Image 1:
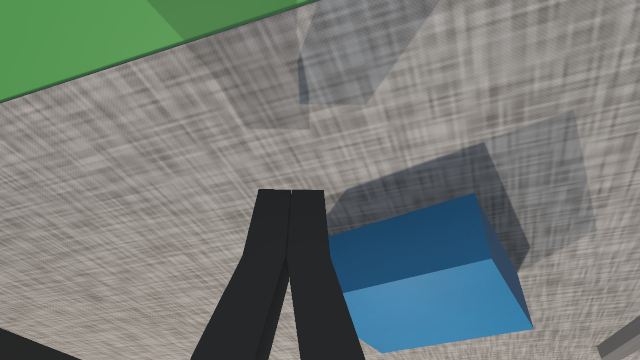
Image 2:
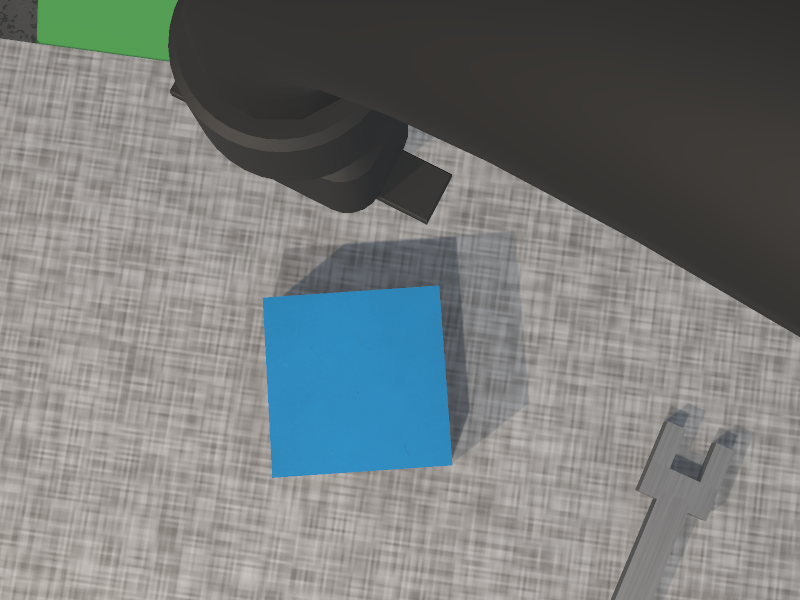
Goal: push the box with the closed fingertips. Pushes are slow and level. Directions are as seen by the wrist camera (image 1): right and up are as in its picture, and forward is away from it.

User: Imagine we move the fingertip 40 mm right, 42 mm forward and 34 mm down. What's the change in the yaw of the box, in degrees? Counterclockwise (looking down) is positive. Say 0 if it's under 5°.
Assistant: 0

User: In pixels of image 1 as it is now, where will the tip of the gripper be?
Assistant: [395, 280]

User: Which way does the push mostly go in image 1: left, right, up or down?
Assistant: right

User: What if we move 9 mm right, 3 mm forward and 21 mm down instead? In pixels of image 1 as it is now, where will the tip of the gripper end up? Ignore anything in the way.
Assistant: [321, 268]

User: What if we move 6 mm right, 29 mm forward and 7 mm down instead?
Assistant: [313, 217]

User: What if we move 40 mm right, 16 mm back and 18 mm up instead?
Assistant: [430, 142]
